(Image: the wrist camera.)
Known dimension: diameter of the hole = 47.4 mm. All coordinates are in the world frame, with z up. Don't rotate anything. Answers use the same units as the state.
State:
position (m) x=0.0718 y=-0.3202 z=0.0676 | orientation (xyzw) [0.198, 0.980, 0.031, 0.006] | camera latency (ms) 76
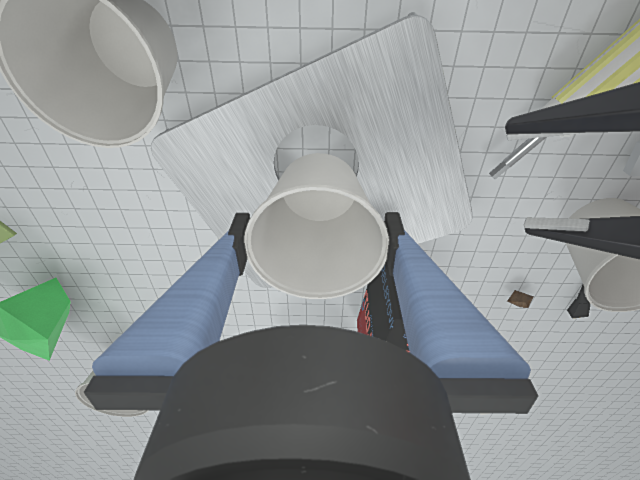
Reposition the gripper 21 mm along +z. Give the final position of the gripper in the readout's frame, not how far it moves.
x=0.0718 y=-0.3202 z=0.0886
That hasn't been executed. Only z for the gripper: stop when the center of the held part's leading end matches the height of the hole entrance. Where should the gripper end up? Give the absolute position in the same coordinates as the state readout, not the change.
x=0.0718 y=-0.3202 z=0.0562
